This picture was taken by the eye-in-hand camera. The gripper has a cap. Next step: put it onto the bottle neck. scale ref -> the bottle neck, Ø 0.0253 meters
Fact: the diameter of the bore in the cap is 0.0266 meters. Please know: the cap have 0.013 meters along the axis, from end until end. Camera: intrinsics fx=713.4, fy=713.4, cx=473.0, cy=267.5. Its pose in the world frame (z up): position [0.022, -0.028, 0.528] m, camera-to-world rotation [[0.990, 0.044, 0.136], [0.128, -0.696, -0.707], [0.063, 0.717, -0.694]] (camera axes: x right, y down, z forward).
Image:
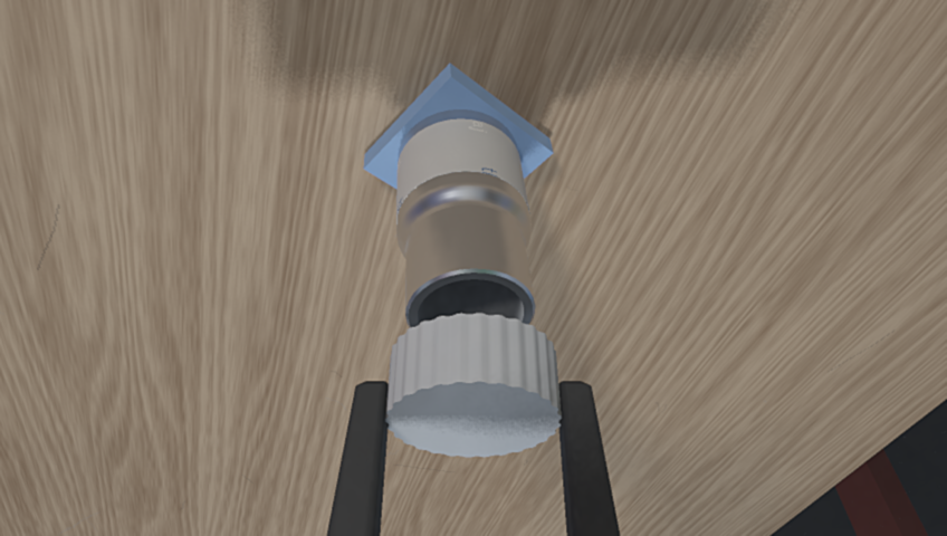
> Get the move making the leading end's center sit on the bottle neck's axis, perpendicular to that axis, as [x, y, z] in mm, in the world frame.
[-0.5, 3.8, 0.0]
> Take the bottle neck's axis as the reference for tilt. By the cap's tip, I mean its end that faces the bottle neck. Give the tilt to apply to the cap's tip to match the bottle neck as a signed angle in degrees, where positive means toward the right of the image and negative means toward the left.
-4°
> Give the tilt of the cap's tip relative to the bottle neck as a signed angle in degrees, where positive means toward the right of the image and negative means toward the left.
+4°
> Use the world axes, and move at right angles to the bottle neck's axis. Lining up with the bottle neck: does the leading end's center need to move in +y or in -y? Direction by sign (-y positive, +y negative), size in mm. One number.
-3.8
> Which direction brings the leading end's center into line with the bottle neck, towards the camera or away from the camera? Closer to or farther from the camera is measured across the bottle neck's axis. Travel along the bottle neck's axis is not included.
towards
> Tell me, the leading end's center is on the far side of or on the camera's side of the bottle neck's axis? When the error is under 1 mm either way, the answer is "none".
far side
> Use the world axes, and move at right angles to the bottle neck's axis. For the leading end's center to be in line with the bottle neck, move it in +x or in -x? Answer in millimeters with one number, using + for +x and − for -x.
-0.5
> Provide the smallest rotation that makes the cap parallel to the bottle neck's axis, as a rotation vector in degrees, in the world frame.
[-7, 3, 0]
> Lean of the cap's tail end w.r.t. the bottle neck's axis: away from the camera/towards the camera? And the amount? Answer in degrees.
away, 7 degrees
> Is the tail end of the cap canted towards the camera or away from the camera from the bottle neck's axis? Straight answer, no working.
away
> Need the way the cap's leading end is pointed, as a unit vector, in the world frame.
[0.05, 0.13, -0.99]
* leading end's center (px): [473, 358]
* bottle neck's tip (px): [470, 315]
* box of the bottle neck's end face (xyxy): [408, 272, 532, 353]
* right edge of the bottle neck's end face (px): [532, 310]
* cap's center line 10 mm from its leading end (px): [473, 406]
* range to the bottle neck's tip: 13.9 cm
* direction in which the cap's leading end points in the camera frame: [0.00, -0.80, 0.60]
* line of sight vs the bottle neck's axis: 50 degrees
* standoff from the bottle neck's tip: 7.4 mm
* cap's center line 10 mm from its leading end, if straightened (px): [476, 402]
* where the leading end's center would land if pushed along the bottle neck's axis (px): [471, 328]
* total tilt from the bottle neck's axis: 8 degrees
